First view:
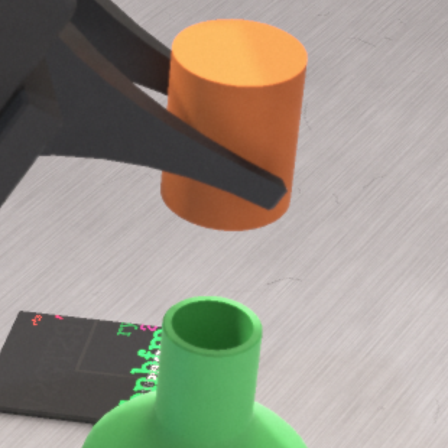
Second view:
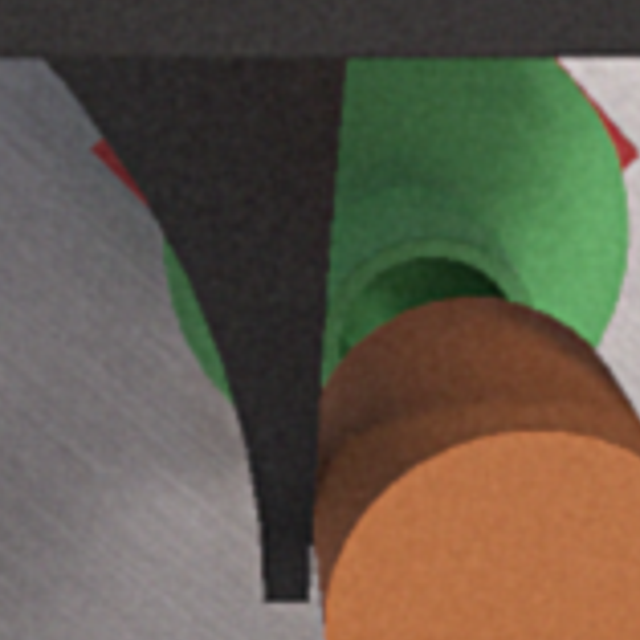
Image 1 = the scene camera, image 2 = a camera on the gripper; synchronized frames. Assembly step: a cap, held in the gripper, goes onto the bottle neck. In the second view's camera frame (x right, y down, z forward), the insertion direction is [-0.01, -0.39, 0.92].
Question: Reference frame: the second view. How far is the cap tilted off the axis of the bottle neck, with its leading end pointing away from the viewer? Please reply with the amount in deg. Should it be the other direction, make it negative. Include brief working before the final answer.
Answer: If it were straight, the cap would be seen about 20° from end-on
It's seen about 20° from end-on
Its back end leans 20 - 20 = 0°
=> 0
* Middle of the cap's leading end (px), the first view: (225, 195)
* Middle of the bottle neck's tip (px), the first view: (212, 324)
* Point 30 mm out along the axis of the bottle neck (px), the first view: (228, 167)
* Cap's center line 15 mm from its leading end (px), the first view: (233, 112)
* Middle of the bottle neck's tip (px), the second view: (429, 346)
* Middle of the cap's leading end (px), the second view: (467, 456)
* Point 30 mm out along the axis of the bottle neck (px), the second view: (476, 486)
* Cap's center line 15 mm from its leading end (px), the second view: (499, 545)
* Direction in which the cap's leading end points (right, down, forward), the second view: [-0.01, -0.39, 0.92]
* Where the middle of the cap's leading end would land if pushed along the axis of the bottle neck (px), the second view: (430, 344)
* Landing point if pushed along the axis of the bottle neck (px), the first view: (211, 324)
